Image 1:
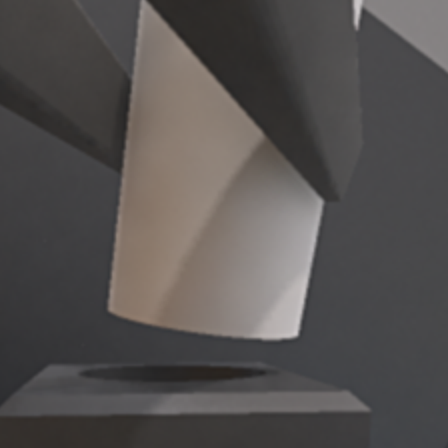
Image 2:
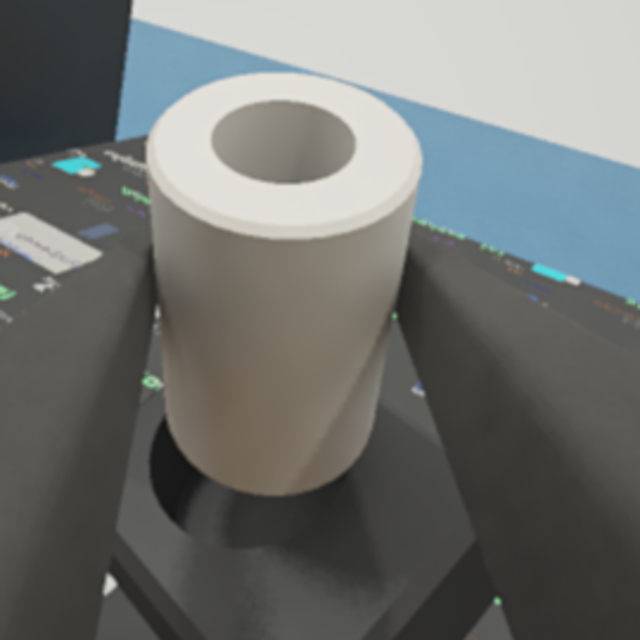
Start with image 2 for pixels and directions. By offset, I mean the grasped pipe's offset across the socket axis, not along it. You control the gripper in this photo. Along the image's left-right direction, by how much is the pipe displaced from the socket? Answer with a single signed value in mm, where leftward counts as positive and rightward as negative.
-5.7 mm
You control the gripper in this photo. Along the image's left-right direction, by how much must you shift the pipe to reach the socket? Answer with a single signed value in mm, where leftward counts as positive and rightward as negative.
+5.7 mm
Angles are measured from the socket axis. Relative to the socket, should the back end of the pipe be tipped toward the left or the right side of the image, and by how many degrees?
Toward the left side, 10 degrees
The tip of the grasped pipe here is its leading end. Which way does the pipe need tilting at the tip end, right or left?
Right
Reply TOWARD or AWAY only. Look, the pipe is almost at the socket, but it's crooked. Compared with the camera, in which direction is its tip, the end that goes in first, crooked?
AWAY
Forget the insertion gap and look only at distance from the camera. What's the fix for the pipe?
Move it toward the camera.
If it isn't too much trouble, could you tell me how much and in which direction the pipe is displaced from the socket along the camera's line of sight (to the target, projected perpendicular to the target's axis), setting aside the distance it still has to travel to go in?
1.5 mm away from the camera
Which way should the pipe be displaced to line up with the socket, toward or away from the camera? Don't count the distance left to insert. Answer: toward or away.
toward
